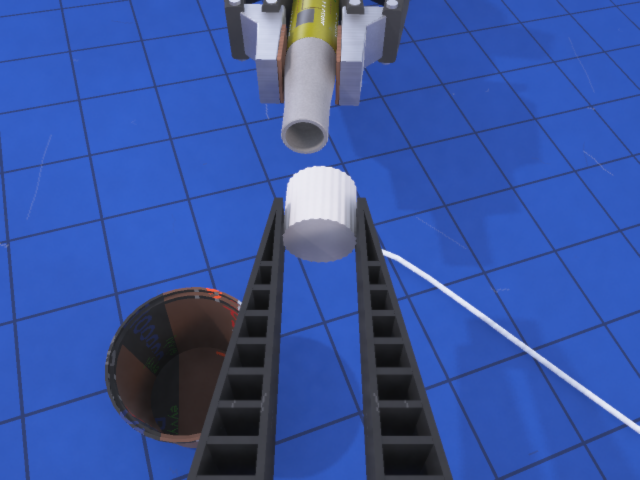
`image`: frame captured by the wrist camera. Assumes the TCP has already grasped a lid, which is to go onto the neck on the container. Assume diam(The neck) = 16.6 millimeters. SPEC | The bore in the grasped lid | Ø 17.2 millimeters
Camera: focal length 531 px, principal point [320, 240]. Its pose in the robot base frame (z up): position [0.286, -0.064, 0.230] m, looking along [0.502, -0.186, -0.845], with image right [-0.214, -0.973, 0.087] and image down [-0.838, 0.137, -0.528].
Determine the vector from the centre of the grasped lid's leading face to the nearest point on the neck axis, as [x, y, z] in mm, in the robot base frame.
[1.6, 6.7, -2.5]

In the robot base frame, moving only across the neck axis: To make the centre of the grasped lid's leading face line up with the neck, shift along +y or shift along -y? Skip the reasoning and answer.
+y

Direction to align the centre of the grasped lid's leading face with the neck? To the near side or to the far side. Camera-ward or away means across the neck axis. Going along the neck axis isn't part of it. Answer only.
Far side

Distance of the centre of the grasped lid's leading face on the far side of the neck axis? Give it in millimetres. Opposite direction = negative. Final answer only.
-2.3

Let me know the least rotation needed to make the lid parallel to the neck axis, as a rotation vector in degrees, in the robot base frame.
[0, 1, 0]

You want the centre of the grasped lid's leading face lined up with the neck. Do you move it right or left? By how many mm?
6.9 mm left

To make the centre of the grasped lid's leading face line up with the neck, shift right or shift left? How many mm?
6.9 mm left

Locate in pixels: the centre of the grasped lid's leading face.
[321, 190]

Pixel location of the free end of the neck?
[304, 137]

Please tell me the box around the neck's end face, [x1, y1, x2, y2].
[281, 118, 327, 154]

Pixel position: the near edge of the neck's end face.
[305, 118]

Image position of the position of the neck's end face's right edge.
[328, 138]

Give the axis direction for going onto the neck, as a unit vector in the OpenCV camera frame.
[0.04, -0.80, 0.60]

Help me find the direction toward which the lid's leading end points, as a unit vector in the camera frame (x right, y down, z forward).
[0.04, -0.80, 0.59]

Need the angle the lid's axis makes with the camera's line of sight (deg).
48

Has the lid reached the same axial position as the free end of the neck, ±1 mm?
No

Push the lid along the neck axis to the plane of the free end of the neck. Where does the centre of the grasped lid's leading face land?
[324, 133]
